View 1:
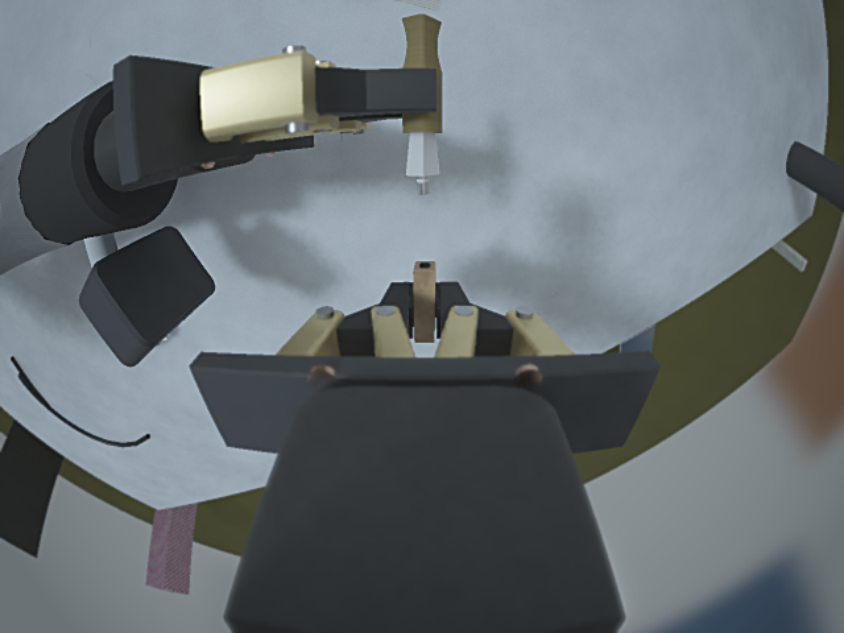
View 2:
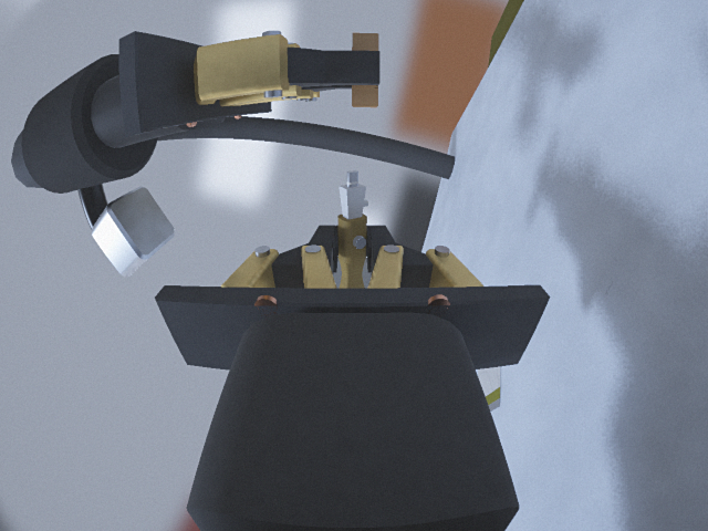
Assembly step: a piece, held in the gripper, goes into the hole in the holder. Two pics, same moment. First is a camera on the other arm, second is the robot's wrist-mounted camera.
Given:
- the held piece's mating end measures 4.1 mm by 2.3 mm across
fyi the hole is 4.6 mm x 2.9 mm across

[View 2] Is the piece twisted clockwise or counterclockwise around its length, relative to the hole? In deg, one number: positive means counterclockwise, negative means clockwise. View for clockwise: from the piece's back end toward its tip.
-31

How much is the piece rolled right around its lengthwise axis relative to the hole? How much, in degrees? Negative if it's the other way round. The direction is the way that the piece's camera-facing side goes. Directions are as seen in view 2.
31

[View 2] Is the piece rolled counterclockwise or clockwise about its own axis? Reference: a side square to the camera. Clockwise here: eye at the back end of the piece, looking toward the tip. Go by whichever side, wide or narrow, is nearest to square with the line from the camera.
Clockwise

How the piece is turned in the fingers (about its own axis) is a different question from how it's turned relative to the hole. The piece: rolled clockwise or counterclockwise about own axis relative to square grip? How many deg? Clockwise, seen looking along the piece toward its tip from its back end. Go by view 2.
Clockwise, 31°
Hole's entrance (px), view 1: [424, 265]
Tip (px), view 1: [423, 194]
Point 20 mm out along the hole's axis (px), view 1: [424, 196]
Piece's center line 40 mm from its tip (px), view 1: [422, 42]
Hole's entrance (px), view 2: [364, 107]
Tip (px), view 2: [352, 171]
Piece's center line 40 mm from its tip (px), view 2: [352, 275]
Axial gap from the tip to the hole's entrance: 21 mm
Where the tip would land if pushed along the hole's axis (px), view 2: [352, 107]
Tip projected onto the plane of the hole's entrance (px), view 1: [423, 269]
